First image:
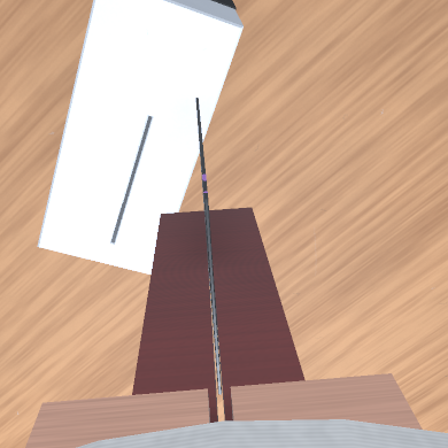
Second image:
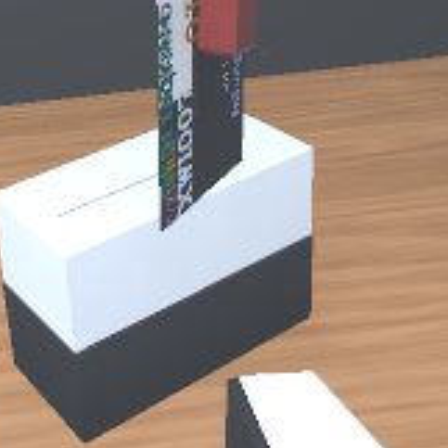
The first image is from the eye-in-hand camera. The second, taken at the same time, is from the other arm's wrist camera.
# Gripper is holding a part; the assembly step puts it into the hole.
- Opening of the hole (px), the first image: [130, 183]
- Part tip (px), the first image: [202, 170]
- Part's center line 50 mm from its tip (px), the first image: [207, 233]
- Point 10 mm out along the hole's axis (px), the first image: [127, 195]
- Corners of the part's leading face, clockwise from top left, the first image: [196, 101], [198, 101], [208, 232], [205, 232]
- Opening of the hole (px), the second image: [127, 186]
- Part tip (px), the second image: [204, 193]
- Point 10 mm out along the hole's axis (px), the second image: [125, 160]
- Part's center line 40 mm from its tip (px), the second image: [204, 79]
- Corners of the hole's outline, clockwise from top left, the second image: [59, 213], [186, 160], [189, 161], [62, 214]
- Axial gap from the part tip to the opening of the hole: 2.4 mm
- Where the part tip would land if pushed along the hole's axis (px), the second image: [204, 200]
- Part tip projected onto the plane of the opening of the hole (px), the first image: [202, 167]

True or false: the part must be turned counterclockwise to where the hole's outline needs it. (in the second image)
False

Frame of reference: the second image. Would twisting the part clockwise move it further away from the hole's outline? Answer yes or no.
No

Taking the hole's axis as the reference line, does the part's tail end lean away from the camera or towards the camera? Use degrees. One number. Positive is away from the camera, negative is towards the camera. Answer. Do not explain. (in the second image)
2

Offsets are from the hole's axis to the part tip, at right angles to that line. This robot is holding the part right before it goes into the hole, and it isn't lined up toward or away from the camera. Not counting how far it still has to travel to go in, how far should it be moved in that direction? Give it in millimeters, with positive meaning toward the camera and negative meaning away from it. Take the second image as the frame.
-10.7 mm

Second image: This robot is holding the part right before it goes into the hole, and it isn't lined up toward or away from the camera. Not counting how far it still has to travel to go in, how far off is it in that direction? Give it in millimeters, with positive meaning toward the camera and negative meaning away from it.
+10.7 mm

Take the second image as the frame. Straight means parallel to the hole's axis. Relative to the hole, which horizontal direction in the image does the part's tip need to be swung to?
Right

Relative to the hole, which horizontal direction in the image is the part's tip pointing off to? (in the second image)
Left

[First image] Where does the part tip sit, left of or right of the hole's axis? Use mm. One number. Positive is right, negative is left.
26.1

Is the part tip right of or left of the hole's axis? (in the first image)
Right
